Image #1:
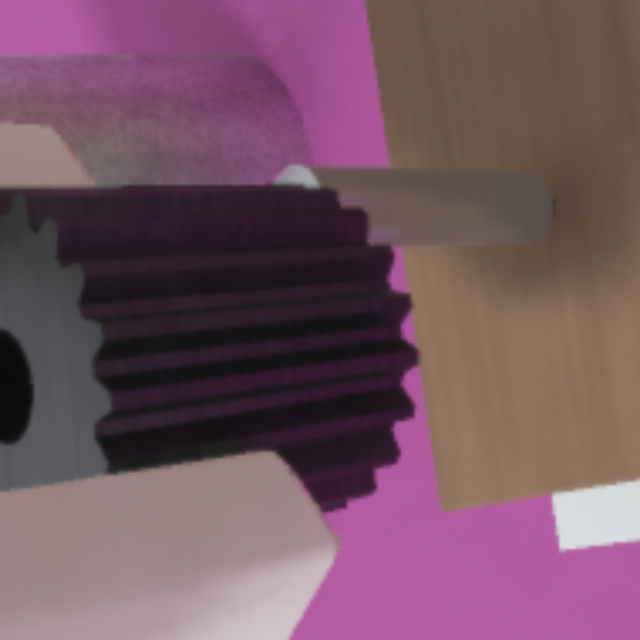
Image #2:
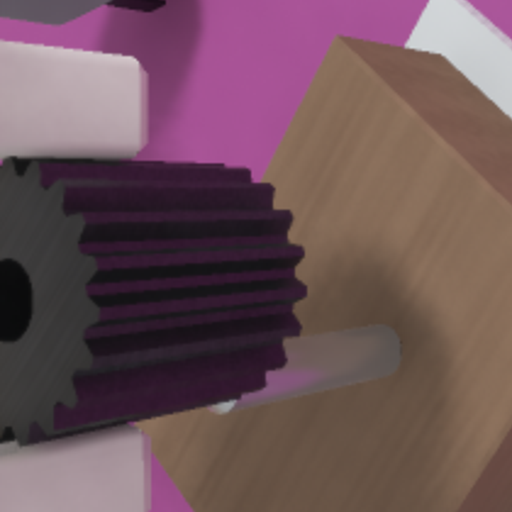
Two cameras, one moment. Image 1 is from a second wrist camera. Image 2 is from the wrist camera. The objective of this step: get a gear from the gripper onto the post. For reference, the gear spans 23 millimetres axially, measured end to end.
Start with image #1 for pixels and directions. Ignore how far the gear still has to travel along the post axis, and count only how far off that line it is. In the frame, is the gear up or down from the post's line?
It's down from the line in the frame.
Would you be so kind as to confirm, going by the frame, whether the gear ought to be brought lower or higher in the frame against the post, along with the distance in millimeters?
Higher, 13.0 mm
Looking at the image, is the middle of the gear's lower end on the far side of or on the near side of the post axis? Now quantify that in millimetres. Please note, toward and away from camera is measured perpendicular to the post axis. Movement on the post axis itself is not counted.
near side, 6.4 mm
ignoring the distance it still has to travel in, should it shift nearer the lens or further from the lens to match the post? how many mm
further from the lens, 6.4 mm
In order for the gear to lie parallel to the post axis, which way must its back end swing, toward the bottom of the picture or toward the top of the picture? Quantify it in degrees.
up, 1 degree
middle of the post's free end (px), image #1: (281,208)
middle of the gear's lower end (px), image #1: (313,347)
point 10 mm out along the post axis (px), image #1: (164,208)
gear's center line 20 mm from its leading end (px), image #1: (50,380)
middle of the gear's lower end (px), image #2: (222,281)
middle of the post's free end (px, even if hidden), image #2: (208,384)
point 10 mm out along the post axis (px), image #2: (124,400)
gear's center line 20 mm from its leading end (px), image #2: (40,297)
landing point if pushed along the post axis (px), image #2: (234,280)
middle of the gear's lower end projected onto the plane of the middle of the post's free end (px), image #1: (330,345)
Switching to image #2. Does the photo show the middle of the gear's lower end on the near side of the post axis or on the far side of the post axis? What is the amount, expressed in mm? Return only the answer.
near side, 7.1 mm
